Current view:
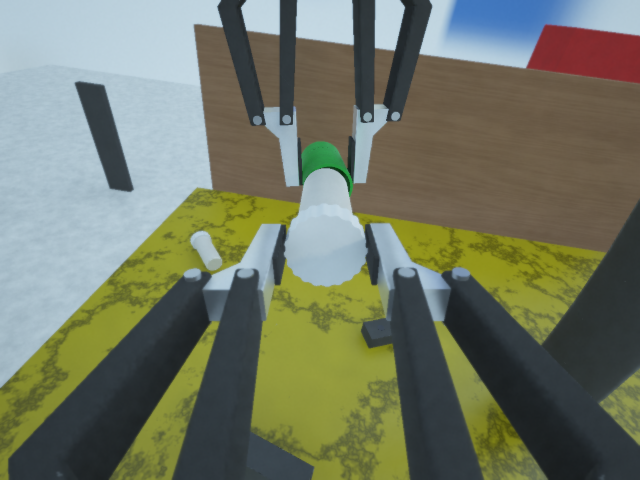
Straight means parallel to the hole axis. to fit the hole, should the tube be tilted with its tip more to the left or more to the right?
left
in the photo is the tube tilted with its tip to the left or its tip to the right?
right
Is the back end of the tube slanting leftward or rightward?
It slants leftward.
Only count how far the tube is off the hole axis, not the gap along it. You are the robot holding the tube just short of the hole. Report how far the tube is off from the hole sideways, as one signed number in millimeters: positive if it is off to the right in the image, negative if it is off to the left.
-1.8 mm
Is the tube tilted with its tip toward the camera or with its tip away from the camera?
It's tilted 5.2° with its tip away from the camera.
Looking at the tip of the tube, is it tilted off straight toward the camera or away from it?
Away
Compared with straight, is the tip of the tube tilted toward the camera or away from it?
The tip is tilted 5.2° away from the camera.
